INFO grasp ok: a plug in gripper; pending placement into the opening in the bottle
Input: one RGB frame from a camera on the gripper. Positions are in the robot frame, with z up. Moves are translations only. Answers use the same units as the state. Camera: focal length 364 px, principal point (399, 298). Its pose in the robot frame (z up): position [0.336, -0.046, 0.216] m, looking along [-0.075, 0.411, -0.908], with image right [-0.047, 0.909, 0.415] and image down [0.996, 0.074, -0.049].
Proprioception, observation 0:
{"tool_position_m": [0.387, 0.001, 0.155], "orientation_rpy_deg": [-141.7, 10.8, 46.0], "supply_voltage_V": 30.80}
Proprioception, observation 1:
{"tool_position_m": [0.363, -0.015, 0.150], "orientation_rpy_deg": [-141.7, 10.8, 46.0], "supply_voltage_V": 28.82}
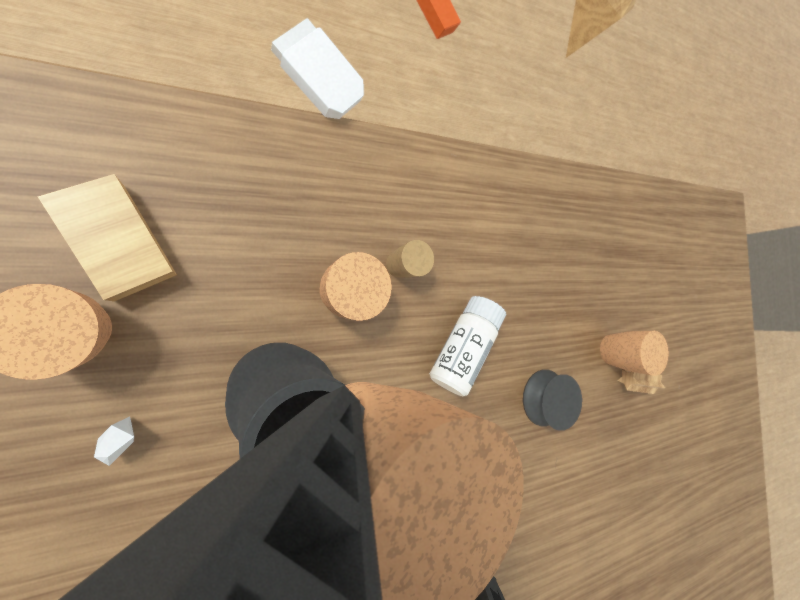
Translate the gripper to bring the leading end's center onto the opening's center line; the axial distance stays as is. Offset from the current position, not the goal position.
[0.010, -0.004, 0.000]
